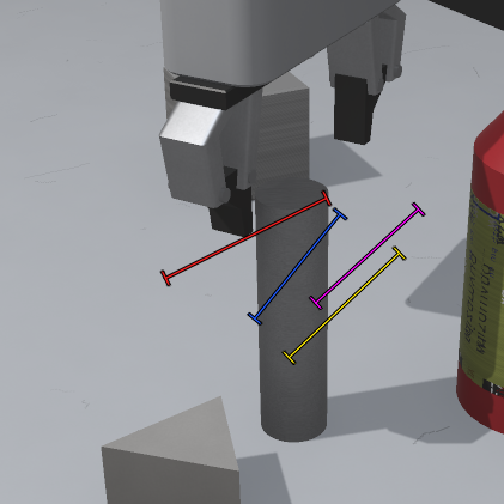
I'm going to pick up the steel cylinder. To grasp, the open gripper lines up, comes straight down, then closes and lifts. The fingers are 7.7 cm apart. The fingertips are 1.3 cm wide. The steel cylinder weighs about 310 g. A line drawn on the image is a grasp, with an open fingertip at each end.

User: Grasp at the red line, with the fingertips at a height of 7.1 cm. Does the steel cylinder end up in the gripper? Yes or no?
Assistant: No
